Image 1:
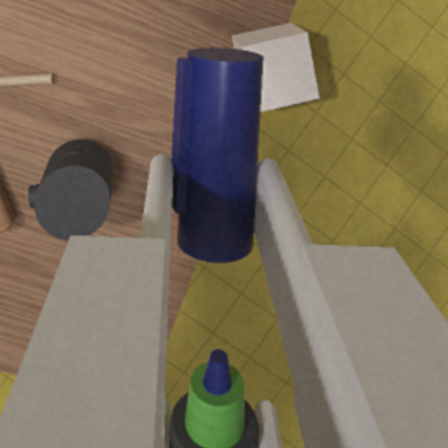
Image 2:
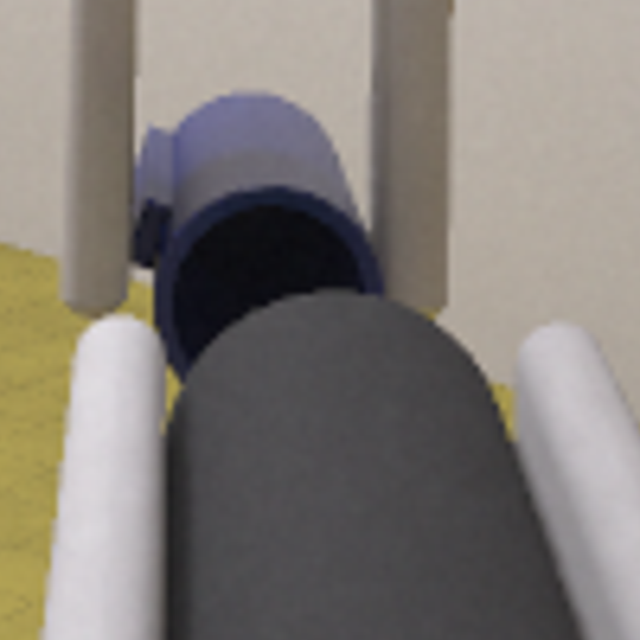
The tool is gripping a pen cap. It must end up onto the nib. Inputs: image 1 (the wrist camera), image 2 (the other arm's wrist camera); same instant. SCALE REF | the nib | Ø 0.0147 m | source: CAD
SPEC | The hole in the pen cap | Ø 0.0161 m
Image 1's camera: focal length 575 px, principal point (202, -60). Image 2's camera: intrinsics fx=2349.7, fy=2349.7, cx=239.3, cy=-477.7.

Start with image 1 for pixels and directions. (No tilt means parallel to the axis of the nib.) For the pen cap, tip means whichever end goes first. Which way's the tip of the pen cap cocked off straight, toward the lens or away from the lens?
Toward
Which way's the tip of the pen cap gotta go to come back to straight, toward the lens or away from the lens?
Away
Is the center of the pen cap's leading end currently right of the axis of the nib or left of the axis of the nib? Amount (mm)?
left, 2.9 mm
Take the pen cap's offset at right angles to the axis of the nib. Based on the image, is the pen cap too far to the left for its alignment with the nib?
Yes
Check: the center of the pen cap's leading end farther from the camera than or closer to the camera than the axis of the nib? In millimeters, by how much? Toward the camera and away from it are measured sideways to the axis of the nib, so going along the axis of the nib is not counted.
farther, 4.9 mm
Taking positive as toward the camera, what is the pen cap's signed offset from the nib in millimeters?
-4.9 mm
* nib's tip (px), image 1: (219, 356)
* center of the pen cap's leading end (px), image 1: (214, 243)
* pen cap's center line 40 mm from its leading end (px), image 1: (223, 82)
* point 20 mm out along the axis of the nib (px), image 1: (224, 278)
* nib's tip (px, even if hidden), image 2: (318, 359)
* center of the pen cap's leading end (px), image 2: (269, 305)
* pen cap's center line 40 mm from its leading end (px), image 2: (251, 202)
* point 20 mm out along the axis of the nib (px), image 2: (303, 266)
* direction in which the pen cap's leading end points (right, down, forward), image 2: [0.03, -0.08, -1.00]
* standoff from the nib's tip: 25.7 mm
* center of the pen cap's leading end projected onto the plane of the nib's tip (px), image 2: (283, 431)
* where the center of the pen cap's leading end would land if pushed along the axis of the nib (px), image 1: (208, 339)
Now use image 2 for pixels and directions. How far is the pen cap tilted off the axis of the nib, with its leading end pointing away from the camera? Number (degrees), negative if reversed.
-5
